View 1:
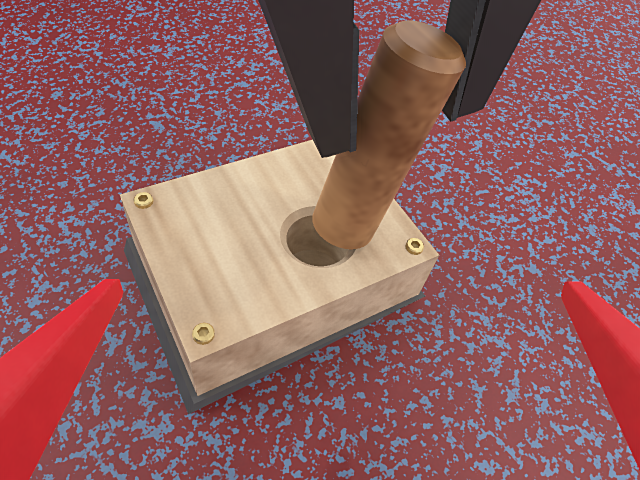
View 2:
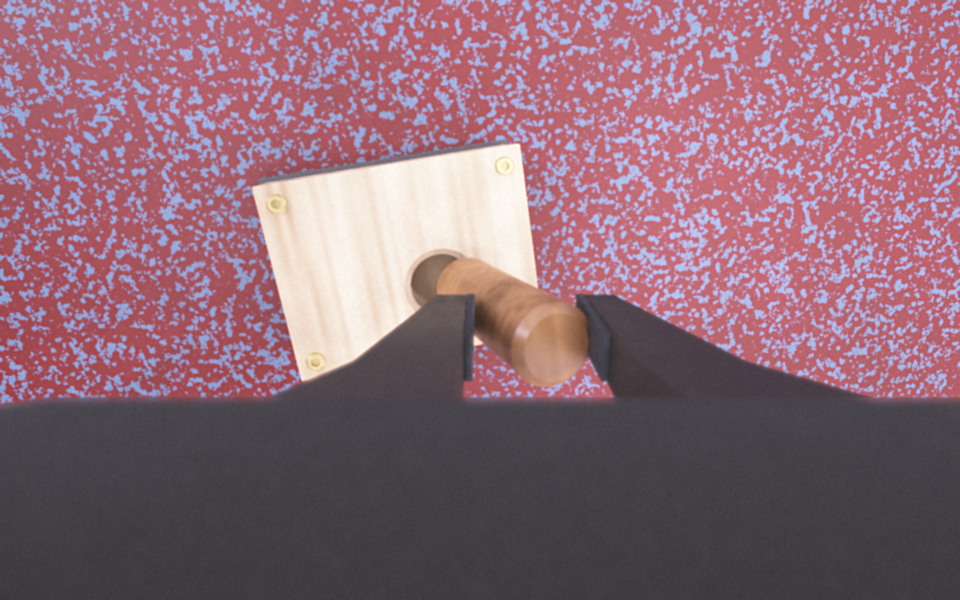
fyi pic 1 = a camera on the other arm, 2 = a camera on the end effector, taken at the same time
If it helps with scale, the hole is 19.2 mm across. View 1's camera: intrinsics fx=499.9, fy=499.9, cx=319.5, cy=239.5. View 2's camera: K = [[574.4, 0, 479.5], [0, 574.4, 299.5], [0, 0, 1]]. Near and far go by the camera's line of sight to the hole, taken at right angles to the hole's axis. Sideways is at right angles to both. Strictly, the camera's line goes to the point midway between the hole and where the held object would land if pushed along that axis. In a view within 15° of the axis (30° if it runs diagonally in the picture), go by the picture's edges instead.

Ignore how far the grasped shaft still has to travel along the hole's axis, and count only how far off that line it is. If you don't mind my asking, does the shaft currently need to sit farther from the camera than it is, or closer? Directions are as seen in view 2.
closer

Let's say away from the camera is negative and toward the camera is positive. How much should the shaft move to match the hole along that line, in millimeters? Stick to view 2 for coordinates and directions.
+3 mm

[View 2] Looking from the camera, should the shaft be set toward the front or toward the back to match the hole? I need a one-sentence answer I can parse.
It should be set toward the front.

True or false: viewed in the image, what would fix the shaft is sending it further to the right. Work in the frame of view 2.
False

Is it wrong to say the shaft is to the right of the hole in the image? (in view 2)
No

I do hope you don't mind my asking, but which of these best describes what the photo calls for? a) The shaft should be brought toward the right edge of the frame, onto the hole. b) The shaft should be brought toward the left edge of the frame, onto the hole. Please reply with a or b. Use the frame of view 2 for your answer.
b

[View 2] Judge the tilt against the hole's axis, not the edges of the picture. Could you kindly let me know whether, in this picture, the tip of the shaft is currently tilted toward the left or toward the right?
The tip is tilted toward the left.

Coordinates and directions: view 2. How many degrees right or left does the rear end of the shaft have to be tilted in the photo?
9° left.

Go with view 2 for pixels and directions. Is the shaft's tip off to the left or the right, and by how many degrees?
The left, 9°
